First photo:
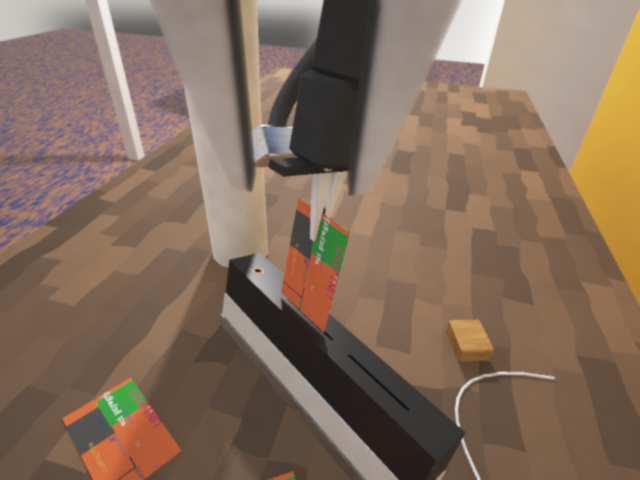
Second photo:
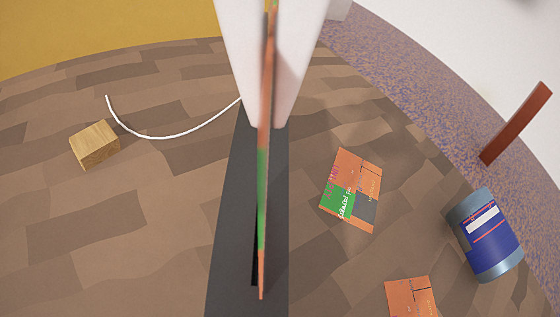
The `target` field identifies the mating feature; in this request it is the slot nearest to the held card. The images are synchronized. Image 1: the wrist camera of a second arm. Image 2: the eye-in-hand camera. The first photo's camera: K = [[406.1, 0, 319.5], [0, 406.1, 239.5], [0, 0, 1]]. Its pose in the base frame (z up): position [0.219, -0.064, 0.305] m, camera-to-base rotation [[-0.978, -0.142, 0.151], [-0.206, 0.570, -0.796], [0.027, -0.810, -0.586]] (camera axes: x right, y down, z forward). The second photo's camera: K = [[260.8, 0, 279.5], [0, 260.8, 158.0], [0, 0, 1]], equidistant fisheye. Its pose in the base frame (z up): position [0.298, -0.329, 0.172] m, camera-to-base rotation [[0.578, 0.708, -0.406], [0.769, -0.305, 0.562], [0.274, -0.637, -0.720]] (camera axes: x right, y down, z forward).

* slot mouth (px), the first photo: (309, 318)
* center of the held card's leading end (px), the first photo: (301, 311)
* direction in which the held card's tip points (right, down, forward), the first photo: [-0.19, 0.86, 0.46]
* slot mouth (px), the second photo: (258, 226)
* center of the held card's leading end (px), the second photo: (263, 237)
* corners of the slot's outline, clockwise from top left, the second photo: (259, 177), (264, 177), (257, 286), (250, 285)
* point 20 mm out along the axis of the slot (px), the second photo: (257, 203)
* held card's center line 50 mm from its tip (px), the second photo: (265, 160)
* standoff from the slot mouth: 2.7 mm
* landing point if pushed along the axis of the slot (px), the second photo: (263, 240)
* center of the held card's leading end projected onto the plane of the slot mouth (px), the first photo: (300, 314)
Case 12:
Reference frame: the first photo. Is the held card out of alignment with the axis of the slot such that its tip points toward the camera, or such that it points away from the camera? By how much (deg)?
away, 1°
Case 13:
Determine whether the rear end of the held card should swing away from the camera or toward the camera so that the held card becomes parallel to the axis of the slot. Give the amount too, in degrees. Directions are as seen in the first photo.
away, 1°
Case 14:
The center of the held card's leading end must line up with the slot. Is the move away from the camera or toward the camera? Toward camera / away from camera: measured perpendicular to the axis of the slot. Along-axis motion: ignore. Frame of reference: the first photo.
toward
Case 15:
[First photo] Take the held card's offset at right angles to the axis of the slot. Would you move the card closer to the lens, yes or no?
Yes
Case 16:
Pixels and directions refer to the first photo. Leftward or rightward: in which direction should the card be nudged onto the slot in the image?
Rightward
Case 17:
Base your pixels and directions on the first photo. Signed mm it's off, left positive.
7.0 mm
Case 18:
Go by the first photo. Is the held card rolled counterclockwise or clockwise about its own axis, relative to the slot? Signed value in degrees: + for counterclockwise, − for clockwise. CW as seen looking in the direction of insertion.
1
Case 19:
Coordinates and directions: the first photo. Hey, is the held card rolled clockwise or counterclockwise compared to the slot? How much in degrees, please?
counterclockwise, 1°
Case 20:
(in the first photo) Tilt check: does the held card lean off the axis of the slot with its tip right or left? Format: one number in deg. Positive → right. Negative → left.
0
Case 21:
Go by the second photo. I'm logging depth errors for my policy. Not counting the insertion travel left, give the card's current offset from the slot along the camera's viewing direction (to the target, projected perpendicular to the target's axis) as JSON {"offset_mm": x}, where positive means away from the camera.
{"offset_mm": -7.1}
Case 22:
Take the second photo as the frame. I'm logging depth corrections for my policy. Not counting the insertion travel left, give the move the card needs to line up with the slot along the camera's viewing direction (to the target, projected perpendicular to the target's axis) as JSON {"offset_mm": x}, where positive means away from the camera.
{"offset_mm": 7.1}
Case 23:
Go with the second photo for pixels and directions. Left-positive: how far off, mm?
-2.3 mm
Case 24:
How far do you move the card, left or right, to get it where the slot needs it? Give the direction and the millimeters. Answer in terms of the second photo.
2.3 mm left
